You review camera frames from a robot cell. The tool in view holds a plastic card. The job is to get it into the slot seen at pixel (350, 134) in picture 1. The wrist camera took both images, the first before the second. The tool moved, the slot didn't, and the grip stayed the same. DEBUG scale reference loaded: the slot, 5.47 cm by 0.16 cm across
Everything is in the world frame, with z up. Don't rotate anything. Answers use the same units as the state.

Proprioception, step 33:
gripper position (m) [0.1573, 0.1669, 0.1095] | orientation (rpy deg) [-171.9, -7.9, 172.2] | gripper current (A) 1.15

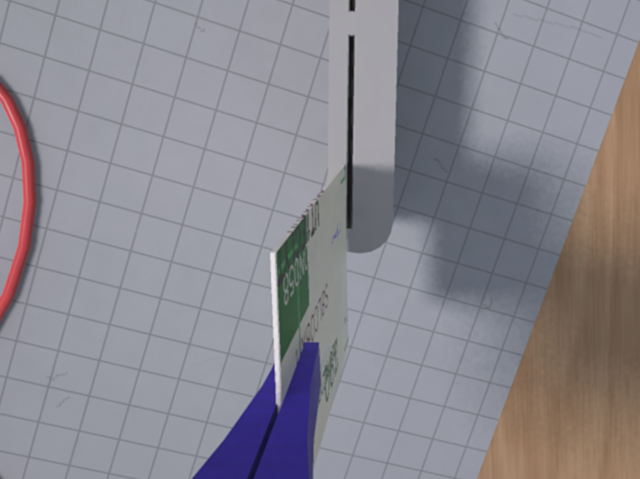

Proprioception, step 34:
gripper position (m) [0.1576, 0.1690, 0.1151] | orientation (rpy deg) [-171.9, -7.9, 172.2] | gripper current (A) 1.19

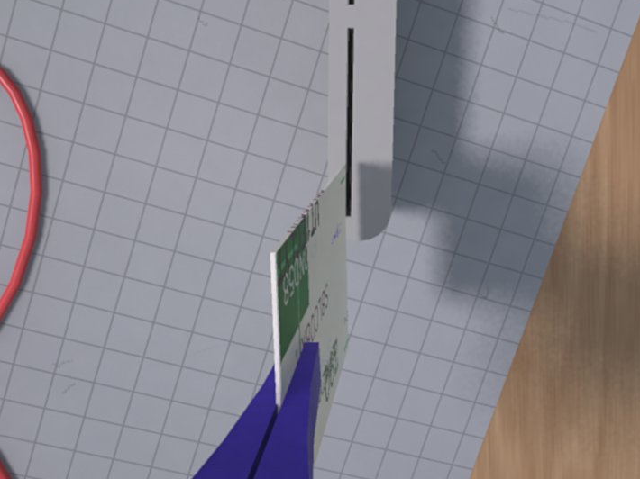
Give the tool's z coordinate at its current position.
0.1151 m

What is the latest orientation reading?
[-171.9, -7.9, 172.2]

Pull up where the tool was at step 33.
[0.1573, 0.1669, 0.1095]

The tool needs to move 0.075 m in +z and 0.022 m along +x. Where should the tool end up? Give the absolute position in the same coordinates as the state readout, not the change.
[0.1796, 0.1690, 0.1901]
